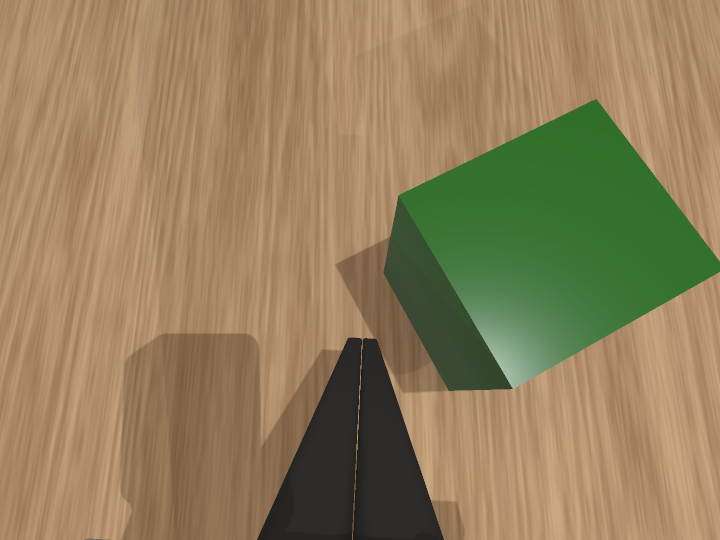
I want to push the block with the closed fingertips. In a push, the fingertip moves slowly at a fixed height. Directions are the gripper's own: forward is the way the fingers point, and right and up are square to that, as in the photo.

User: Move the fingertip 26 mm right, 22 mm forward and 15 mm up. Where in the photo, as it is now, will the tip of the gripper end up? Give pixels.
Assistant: (451, 266)

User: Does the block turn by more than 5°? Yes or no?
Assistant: Yes
